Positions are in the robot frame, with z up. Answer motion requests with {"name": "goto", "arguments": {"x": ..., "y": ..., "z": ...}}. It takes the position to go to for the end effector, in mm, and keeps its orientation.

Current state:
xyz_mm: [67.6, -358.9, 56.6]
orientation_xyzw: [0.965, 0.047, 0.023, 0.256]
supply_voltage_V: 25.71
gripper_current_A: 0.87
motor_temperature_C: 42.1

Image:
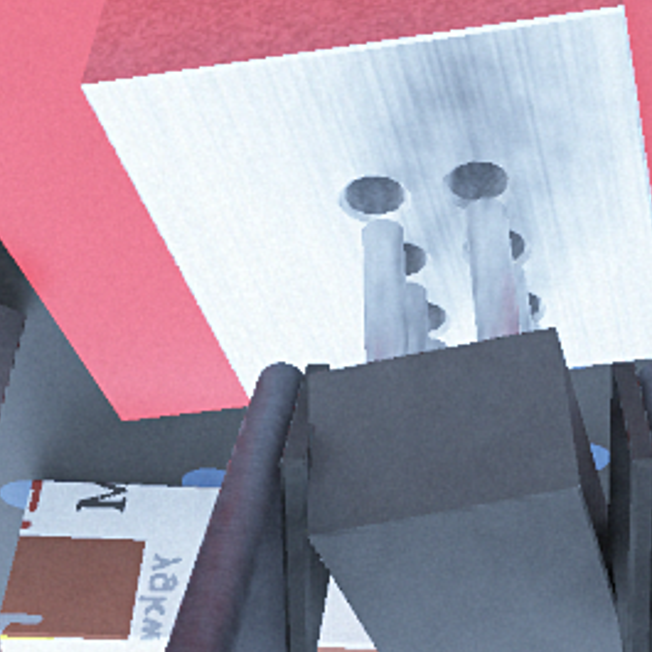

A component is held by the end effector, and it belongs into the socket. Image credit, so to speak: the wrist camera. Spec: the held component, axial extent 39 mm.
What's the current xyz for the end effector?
[67.6, -358.9, 56.6]
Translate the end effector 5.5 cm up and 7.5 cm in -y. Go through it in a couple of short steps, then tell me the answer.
Now at [67.6, -358.9, 56.6]
Move by [0.0, -75.0, 55.0]
x: 67.6 + 0.0 = 67.6
y: -358.9 - 75.0 = -433.9
z: 56.6 + 55.0 = 111.6
Answer: {"name": "goto", "arguments": {"x": 67.6, "y": -433.9, "z": 111.6}}
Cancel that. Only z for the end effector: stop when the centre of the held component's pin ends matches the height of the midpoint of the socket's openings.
{"name": "goto", "arguments": {"x": 67.6, "y": -358.9, "z": 54.5}}
